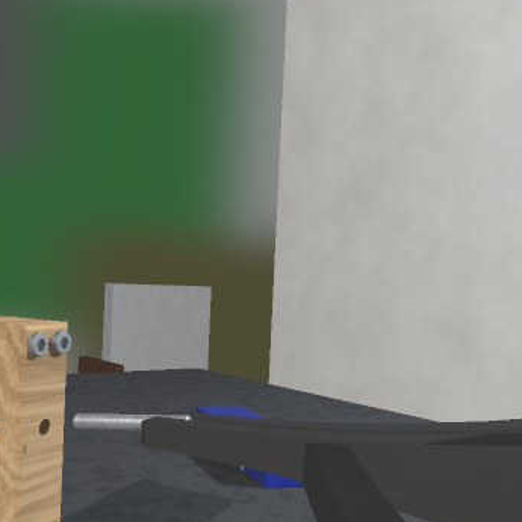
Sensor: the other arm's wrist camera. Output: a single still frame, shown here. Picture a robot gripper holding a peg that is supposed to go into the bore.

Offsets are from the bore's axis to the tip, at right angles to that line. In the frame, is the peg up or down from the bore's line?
It's up from the line in the frame.
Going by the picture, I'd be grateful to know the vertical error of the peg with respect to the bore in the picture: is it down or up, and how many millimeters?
Up, 3.2 mm
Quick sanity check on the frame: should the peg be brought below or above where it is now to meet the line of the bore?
Below
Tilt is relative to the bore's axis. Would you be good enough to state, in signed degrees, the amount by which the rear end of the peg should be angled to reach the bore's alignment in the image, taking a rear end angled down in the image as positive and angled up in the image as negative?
+7°
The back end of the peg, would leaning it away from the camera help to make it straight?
No
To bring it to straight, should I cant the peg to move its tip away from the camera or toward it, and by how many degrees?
Tip away from the camera, 8°
